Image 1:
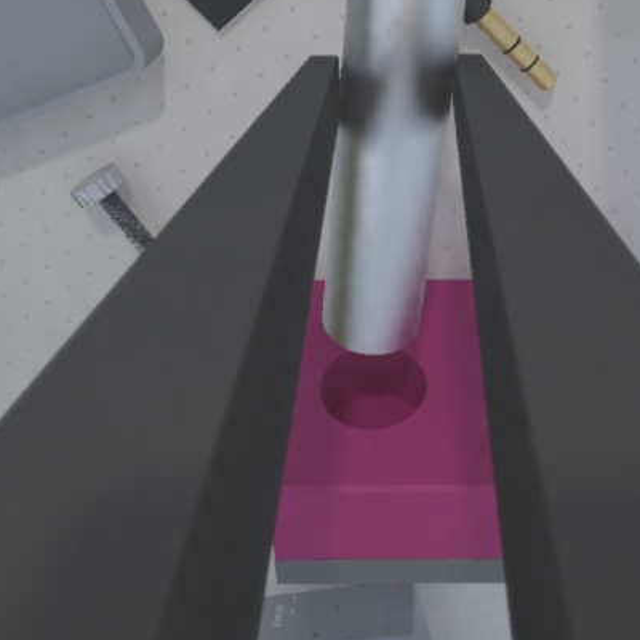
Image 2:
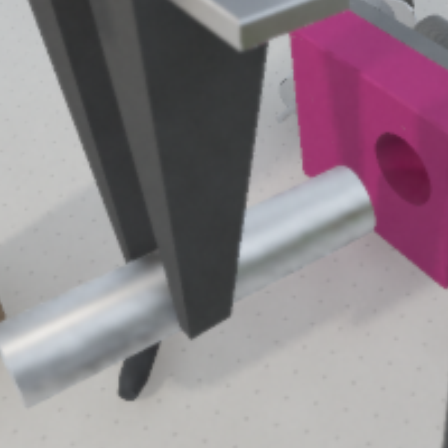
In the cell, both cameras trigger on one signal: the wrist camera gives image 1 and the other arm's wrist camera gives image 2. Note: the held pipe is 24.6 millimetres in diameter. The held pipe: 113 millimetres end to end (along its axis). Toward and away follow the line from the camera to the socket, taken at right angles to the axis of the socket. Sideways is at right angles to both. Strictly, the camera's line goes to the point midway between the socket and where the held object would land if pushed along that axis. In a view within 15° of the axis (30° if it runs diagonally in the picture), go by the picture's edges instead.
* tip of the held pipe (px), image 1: (371, 318)
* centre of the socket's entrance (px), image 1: (373, 384)
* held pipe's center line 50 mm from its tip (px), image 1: (390, 141)
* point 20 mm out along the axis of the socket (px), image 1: (371, 323)
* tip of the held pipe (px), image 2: (354, 199)
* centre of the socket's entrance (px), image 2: (402, 169)
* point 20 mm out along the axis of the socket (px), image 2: (357, 197)
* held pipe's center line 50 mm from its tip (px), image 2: (217, 266)
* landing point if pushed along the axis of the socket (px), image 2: (402, 169)
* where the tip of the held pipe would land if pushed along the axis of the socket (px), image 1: (373, 384)
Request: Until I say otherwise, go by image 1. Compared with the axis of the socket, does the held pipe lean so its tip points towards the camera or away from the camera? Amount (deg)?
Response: away, 1°
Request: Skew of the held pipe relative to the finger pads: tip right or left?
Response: left
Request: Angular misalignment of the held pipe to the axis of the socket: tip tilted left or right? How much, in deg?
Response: left, 7°
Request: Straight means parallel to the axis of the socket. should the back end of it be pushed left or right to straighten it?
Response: left
